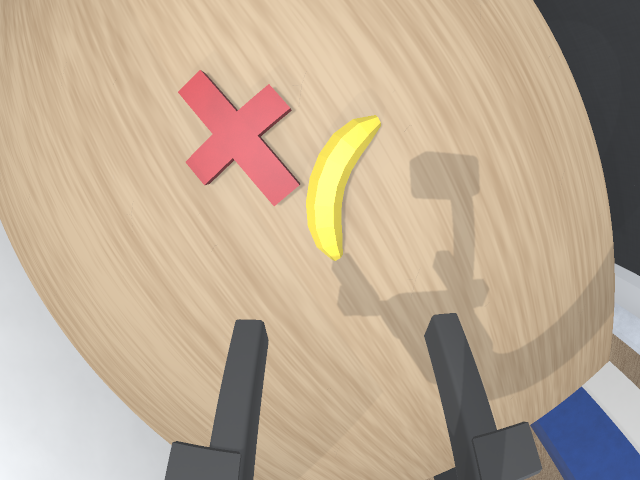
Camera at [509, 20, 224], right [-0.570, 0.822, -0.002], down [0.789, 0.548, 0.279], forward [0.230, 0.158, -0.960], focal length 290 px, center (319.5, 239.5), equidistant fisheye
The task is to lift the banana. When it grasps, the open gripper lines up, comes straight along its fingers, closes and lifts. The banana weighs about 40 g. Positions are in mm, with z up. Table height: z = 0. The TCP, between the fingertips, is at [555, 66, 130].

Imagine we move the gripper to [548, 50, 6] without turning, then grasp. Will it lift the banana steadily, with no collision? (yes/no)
yes
